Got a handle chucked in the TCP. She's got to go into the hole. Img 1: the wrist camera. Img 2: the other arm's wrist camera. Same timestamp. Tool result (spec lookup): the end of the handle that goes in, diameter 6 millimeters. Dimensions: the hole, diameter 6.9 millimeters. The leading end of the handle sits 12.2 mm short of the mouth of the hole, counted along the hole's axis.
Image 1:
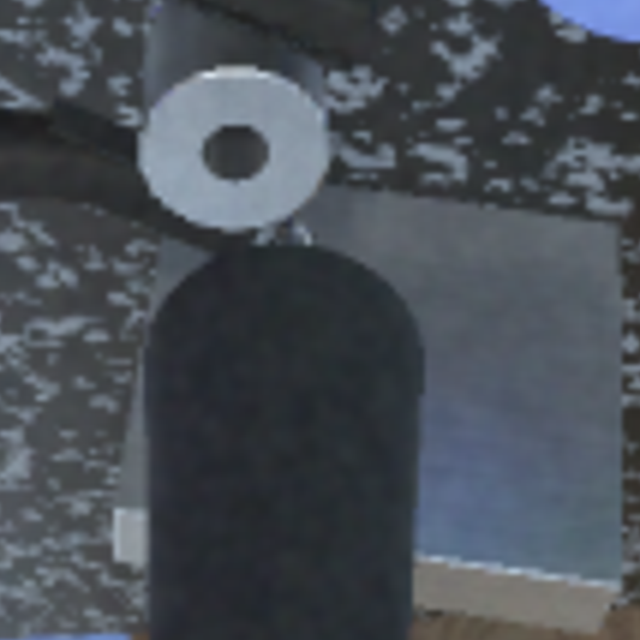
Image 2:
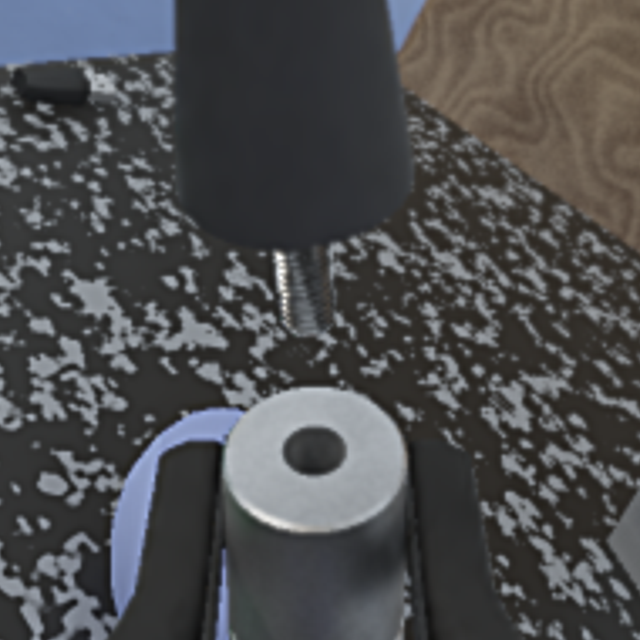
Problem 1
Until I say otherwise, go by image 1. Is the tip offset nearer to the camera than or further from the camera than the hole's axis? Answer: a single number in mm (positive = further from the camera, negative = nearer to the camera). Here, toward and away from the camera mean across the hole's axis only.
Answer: +1.9
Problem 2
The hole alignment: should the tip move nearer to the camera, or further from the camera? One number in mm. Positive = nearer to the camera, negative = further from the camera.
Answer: +1.9
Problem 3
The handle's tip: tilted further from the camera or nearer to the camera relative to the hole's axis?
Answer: Further
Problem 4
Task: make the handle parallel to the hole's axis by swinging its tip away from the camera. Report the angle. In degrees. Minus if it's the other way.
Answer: -5
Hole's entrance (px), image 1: (235, 152)
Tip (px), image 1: (286, 244)
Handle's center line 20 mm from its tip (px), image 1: (283, 379)
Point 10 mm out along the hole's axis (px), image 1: (236, 215)
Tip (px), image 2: (309, 318)
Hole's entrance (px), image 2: (314, 450)
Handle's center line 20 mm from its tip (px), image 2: (294, 157)
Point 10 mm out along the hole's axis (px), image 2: (313, 368)
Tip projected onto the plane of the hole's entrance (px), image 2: (310, 415)
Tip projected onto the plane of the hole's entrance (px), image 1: (281, 166)
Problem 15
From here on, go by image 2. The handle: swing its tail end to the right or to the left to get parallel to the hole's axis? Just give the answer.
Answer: Right
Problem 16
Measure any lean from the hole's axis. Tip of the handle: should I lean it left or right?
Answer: Left.
